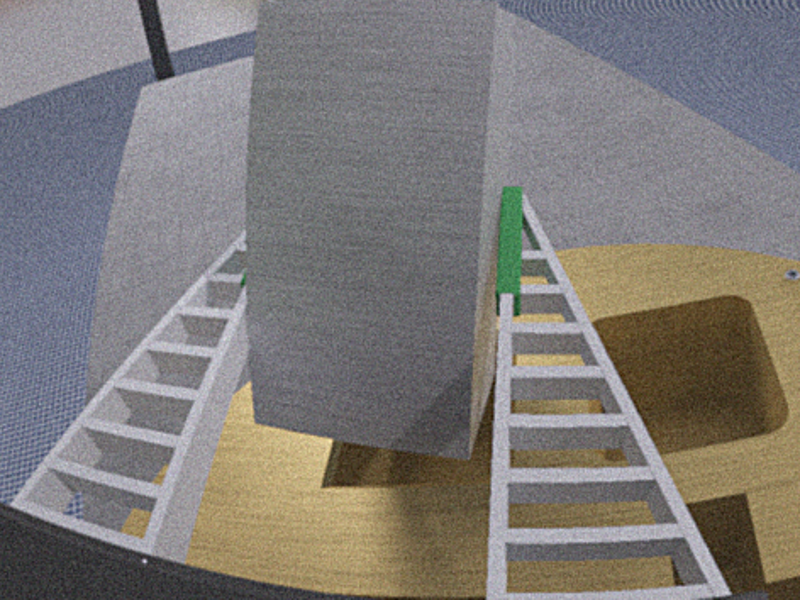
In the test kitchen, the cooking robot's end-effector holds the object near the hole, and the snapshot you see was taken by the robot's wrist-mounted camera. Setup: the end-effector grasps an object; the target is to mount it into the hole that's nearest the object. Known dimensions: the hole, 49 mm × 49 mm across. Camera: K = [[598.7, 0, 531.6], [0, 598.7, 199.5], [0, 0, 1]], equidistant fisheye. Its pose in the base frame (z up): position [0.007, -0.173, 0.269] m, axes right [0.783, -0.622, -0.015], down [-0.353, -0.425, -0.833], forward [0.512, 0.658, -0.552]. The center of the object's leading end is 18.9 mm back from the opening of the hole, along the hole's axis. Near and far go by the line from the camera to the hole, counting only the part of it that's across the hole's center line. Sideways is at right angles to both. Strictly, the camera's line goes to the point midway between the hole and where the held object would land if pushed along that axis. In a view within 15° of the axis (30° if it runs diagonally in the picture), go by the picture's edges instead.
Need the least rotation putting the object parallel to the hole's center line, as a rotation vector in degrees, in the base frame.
[12, -30, 6]
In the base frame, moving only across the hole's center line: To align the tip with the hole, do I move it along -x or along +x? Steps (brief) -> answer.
Move right ≈ 7.4 mm, along [0.98, -0.09, 0.17]
Move farther from the camera ≈ 9.4 mm, along [0.11, 0.99, -0.11]
x: 7.4 × 0.98 + 9.4 × 0.11 = 8.3 mm
Answer: +x
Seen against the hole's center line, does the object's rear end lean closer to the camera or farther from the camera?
Farther
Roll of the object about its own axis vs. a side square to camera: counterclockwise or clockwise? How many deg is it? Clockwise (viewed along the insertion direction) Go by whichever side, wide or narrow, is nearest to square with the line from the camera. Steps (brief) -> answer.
Across its tip, its midline runs from [297, 384] to [483, 410]
Square to the camera, that would run from [289, 395] to [483, 399]
So it's rolled about 16° clockwise
Answer: Clockwise, 16 degrees
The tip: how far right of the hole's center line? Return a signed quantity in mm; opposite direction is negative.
-7.4
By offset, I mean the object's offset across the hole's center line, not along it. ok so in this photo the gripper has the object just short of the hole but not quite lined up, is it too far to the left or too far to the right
too far to the left
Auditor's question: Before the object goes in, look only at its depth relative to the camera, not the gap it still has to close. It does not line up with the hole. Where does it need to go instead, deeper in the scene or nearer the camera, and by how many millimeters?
Deeper in the scene, 9.4 mm
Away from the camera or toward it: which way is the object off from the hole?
toward
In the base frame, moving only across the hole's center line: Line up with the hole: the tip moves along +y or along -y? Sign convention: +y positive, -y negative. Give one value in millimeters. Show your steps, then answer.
Move right ≈ 7.4 mm, along [0.98, -0.09, 0.17]
Move farther from the camera ≈ 9.4 mm, along [0.11, 0.99, -0.11]
y: 7.4 × -0.09 + 9.4 × 0.99 = 8.6 mm
Answer: +8.6
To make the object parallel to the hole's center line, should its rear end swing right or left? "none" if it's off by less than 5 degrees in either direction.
Left
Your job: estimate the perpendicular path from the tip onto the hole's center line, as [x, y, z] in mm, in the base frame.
[8.3, 8.6, 0.2]
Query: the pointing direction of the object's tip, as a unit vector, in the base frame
[-0.36, -0.32, -0.88]
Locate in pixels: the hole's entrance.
[423, 405]
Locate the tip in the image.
[386, 398]
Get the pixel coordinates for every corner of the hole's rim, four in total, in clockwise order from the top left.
[363, 351], [511, 332], [504, 474], [327, 482]
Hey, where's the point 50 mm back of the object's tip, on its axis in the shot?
[390, 195]
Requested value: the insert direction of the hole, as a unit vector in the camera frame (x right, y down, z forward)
[0.22, 0.81, 0.54]
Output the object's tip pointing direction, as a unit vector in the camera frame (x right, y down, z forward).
[-0.07, 0.99, 0.09]
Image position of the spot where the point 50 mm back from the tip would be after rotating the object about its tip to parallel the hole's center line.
[294, 240]
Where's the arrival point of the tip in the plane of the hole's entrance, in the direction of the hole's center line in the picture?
[413, 441]
